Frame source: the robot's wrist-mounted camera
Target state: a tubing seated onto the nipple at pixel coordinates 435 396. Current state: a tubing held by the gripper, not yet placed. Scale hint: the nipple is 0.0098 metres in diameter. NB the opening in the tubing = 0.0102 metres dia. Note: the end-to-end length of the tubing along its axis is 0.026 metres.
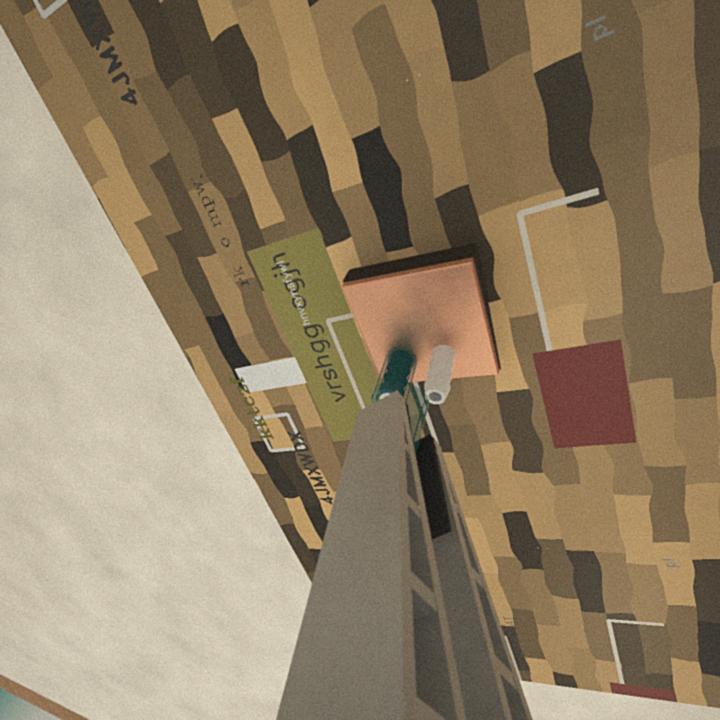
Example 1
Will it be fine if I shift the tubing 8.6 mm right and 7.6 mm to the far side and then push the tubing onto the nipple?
Yes. It's already straight, so go ahead.
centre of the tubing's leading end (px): (409,399)
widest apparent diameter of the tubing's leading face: 40 px
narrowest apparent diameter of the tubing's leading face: 28 px
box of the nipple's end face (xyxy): [424, 389, 445, 404]
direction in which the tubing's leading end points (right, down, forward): [0.29, -0.62, 0.73]
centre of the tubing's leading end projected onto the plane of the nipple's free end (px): (415,377)
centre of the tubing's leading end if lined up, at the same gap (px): (430,419)
